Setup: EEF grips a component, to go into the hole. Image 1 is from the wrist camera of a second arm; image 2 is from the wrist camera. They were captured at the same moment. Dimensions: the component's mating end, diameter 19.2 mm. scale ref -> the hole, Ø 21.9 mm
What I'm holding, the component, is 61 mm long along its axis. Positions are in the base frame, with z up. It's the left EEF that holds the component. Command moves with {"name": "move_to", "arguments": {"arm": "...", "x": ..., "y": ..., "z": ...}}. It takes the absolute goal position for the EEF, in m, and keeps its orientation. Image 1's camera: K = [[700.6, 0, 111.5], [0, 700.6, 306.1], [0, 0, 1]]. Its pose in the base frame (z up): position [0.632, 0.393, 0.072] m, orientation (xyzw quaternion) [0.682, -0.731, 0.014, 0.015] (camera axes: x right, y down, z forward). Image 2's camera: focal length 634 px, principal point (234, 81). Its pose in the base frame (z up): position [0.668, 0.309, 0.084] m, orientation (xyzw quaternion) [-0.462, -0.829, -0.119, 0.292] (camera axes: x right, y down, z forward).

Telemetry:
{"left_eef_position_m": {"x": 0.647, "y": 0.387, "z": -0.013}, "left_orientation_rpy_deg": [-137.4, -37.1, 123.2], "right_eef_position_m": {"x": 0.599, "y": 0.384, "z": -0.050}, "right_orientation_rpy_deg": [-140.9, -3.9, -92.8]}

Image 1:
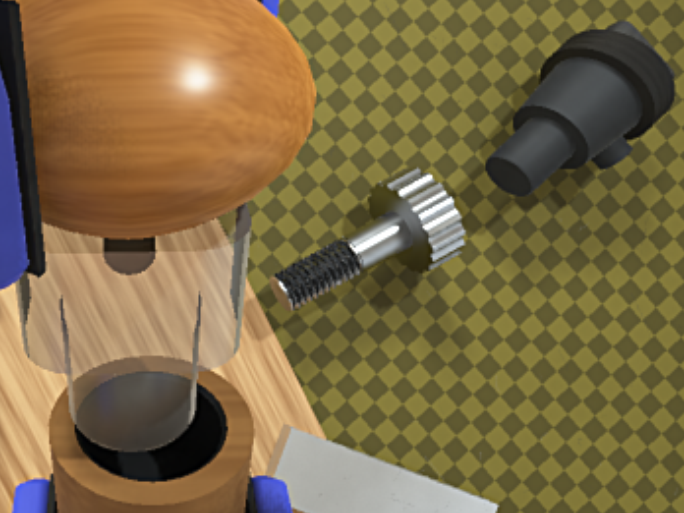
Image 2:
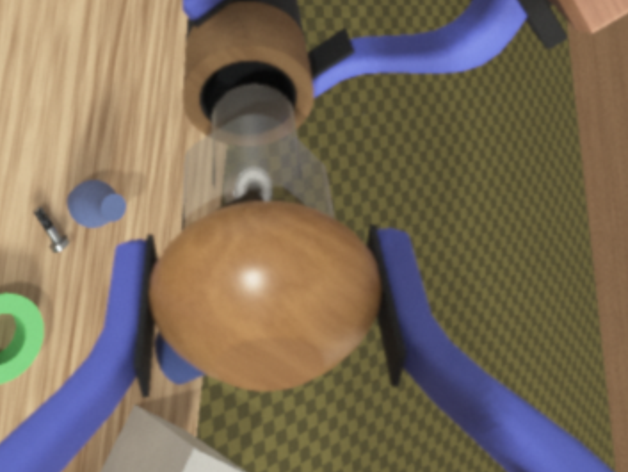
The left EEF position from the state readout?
{"x": 0.647, "y": 0.387, "z": -0.013}

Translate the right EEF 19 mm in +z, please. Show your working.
Now at {"x": 0.599, "y": 0.384, "z": -0.050}
Move by {"x": 0.000, "y": 0.000, "z": 0.019}
x: 0.599 + 0.000 = 0.599
y: 0.384 + 0.000 = 0.384
z: -0.050 + 0.019 = -0.031
=> {"name": "move_to", "arguments": {"arm": "right", "x": 0.599, "y": 0.384, "z": -0.031}}
